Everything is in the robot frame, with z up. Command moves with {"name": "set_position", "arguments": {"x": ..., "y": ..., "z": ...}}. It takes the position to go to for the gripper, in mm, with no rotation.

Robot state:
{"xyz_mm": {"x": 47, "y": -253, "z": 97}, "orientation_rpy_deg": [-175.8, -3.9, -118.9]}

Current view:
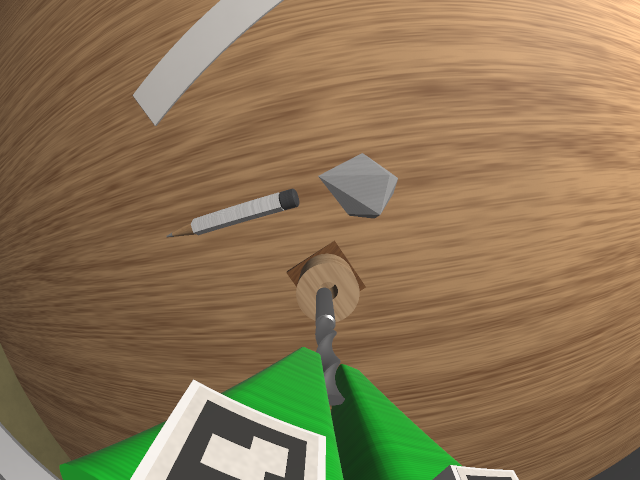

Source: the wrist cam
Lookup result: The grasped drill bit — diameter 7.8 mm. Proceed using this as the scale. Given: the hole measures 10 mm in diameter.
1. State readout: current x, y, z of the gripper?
{"x": 47, "y": -253, "z": 97}
